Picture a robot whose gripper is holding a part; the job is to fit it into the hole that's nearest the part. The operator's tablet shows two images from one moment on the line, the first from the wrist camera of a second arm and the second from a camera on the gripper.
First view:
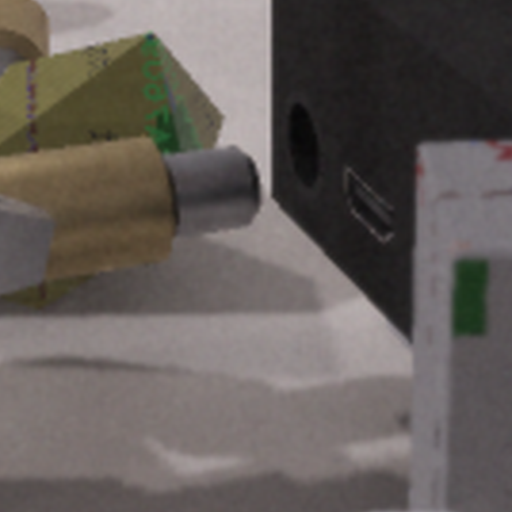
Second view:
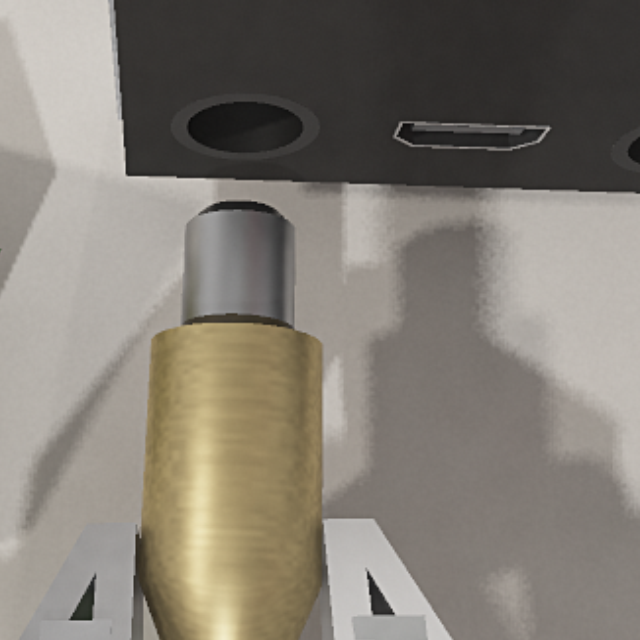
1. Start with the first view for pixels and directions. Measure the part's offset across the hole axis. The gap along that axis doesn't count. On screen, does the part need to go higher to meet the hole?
Yes
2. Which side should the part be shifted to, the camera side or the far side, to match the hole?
The camera side, 1.9 mm.
